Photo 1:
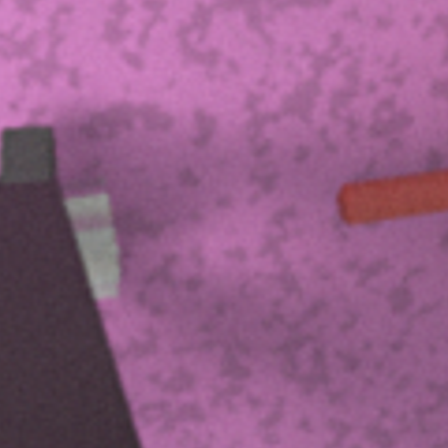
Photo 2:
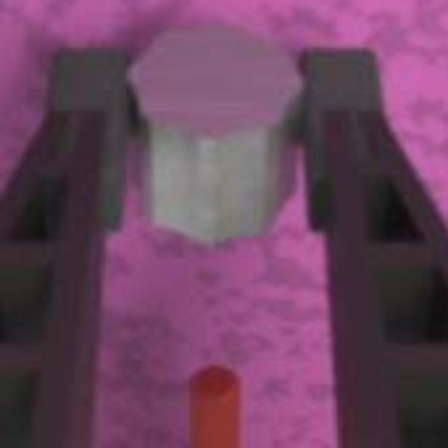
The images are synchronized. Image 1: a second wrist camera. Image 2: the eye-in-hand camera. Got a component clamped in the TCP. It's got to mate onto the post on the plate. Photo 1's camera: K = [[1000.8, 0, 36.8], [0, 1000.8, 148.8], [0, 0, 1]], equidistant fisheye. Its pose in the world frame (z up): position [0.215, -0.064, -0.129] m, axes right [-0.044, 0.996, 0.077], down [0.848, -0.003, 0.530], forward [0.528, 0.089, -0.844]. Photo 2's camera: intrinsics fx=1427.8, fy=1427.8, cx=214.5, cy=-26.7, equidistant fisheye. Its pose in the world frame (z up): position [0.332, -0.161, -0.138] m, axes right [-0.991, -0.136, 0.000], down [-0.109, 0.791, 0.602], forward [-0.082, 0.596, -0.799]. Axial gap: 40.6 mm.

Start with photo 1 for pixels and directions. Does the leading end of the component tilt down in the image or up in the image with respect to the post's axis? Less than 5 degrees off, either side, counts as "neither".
neither
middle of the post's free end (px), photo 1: (341, 205)
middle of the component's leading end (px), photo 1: (110, 235)
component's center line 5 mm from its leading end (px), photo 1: (81, 239)
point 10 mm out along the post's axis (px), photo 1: (286, 212)
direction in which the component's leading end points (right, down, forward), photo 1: [0.99, -0.12, 0.02]
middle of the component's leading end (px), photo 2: (214, 183)
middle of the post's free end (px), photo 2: (214, 381)
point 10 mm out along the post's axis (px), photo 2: (214, 338)
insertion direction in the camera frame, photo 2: [0.00, 0.80, 0.60]
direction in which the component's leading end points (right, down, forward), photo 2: [0.00, 0.80, 0.61]
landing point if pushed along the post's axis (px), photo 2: (214, 381)
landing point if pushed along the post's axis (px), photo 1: (341, 205)
